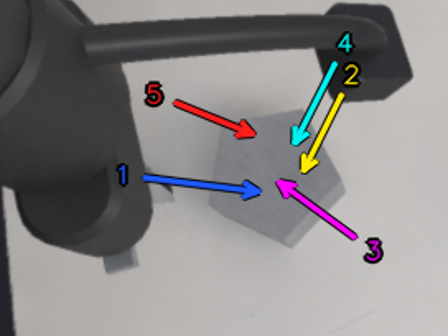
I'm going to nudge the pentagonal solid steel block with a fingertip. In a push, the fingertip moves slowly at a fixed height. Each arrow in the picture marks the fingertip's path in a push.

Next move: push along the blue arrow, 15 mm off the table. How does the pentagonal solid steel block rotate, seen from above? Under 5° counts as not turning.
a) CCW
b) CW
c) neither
a
